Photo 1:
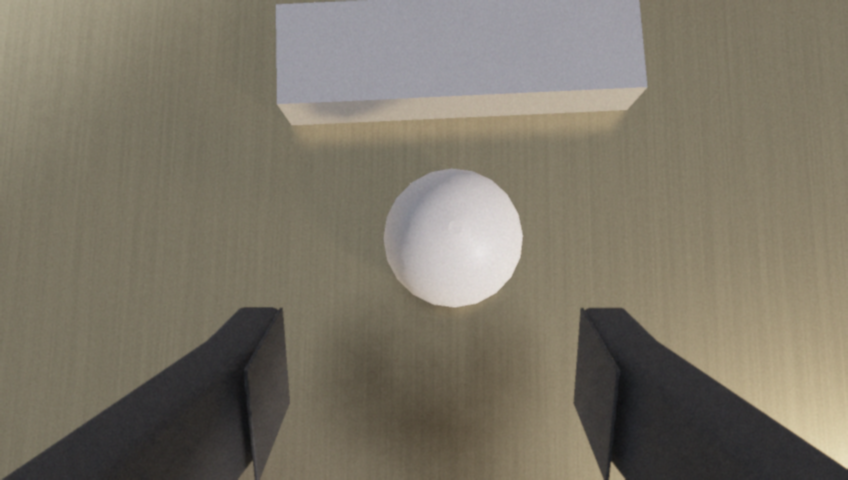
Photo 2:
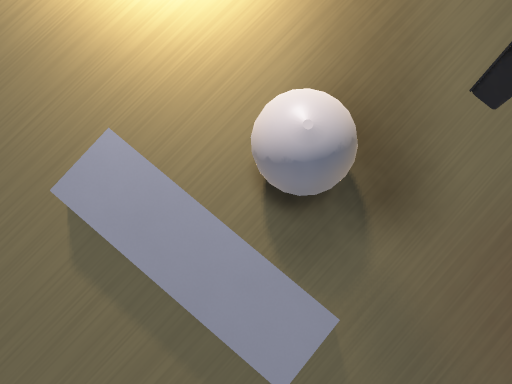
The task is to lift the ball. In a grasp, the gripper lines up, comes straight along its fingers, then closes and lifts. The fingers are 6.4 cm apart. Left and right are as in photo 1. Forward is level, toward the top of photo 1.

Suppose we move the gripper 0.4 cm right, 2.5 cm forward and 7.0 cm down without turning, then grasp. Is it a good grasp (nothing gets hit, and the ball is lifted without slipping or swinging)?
Yes.
